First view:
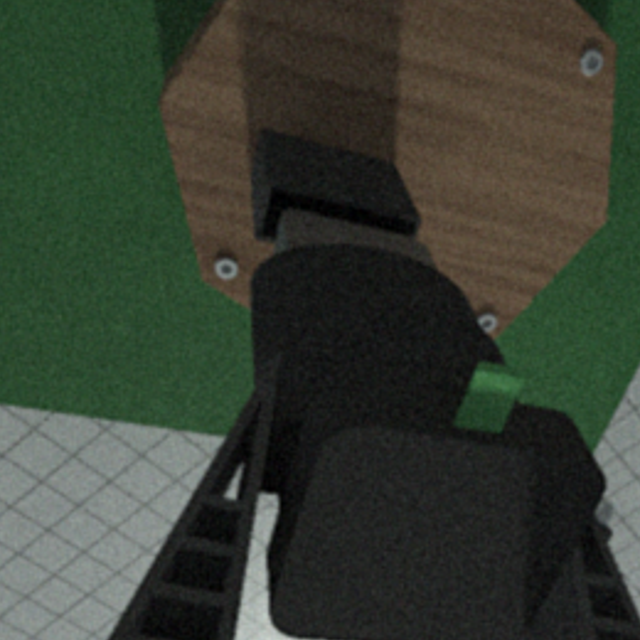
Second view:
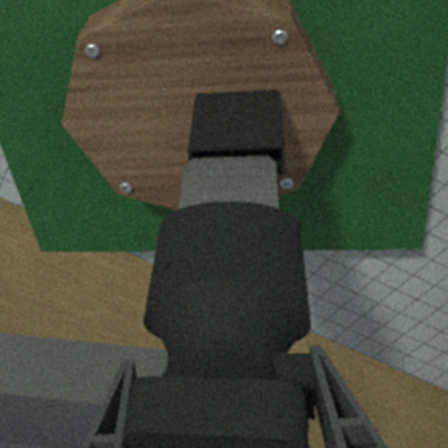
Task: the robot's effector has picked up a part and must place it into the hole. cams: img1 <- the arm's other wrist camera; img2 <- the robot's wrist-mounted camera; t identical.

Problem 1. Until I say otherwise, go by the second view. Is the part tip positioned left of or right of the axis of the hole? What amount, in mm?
Left, 1.9 mm

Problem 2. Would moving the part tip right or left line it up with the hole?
Right

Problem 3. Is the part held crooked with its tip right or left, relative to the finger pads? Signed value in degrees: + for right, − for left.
+7

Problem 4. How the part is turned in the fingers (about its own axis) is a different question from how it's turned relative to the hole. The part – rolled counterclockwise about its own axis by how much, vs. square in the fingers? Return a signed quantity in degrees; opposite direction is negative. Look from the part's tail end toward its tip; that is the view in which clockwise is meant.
+1

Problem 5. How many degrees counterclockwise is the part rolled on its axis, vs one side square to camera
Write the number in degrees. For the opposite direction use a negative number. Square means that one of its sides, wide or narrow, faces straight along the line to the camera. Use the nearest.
+7

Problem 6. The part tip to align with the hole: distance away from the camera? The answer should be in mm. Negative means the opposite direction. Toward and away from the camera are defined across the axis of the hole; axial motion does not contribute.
+0.9

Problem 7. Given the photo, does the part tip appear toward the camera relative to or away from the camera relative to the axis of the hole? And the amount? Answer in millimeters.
Toward, 0.9 mm
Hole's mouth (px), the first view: (339, 228)
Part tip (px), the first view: (347, 242)
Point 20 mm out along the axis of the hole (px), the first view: (349, 267)
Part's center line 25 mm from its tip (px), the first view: (362, 293)
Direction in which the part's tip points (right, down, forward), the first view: [-0.18, -0.57, 0.80]
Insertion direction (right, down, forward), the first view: [-0.18, -0.57, 0.80]
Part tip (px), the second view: (231, 166)
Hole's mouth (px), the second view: (236, 161)
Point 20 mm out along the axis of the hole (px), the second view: (235, 200)
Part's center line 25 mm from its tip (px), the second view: (229, 218)
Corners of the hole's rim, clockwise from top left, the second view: (190, 151), (281, 148), (282, 172), (194, 174)
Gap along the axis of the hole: 3.8 mm
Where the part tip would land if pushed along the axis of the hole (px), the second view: (231, 159)
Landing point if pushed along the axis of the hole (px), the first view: (345, 235)

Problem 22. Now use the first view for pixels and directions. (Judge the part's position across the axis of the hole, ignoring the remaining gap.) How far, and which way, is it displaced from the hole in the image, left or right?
1.1 mm right

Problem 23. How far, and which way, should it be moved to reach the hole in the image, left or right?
1.1 mm left
